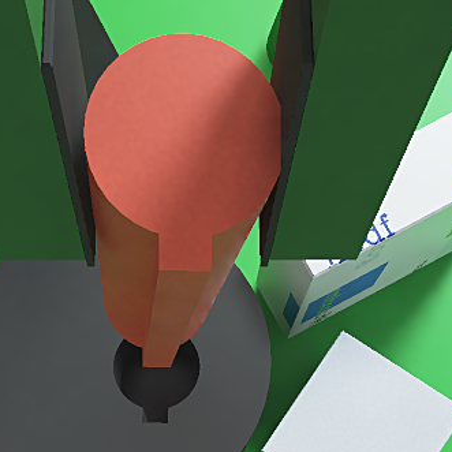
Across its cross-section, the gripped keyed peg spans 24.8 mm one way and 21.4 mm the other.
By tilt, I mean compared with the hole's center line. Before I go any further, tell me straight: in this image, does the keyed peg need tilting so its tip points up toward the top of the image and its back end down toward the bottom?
No
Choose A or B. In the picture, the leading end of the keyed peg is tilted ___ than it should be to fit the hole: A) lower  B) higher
B
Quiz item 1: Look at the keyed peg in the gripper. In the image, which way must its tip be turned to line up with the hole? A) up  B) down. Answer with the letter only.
B
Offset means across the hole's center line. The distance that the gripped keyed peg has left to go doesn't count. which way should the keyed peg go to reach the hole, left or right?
left
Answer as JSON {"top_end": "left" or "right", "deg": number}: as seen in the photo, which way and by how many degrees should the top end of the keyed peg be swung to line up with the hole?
{"top_end": "left", "deg": 5.6}
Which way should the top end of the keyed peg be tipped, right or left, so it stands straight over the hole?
It should be tipped left.
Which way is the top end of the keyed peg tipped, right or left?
It's tipped right.
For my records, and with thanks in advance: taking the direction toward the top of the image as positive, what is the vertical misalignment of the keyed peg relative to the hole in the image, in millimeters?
+3.8 mm
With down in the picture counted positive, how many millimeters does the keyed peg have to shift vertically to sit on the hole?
3.8 mm
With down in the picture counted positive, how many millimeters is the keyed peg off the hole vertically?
-3.8 mm
